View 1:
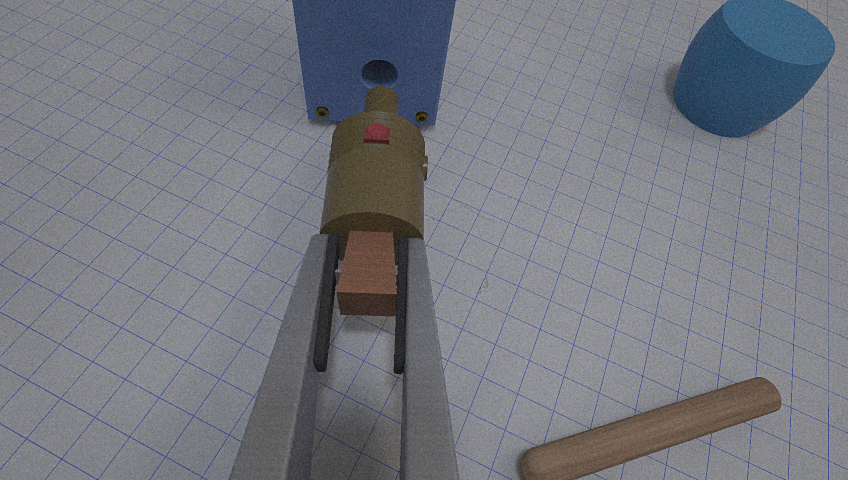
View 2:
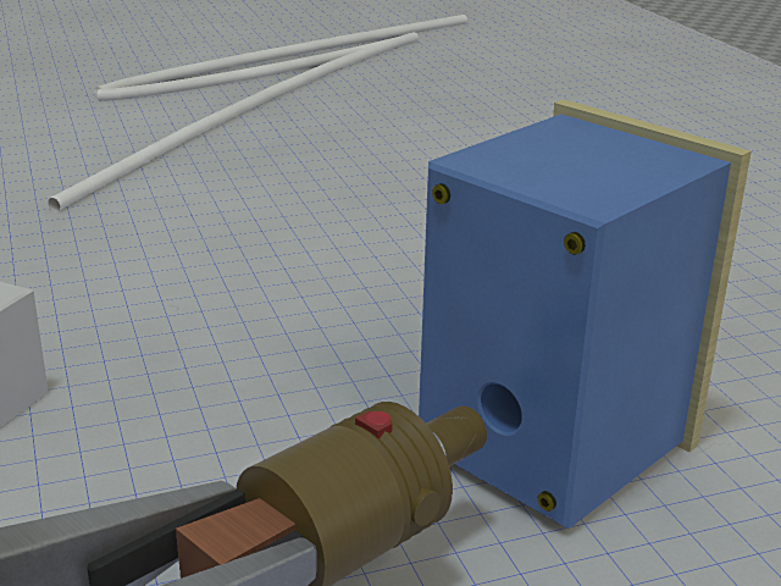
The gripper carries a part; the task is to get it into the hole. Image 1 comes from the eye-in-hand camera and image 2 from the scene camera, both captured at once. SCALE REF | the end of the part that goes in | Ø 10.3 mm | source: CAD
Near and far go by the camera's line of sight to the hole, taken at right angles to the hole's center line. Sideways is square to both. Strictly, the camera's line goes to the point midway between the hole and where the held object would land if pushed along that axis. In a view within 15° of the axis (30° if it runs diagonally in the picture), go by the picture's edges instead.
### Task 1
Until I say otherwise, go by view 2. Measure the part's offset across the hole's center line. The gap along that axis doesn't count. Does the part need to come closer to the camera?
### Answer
No.
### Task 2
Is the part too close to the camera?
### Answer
Yes.
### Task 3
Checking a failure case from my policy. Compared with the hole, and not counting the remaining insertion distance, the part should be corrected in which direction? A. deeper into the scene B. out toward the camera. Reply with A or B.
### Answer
A
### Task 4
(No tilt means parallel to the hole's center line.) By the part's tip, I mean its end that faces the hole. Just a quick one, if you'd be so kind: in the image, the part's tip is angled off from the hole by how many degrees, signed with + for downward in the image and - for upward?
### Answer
+2°
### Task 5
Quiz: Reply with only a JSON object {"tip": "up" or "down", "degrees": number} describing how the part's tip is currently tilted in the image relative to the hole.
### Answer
{"tip": "down", "degrees": 2}
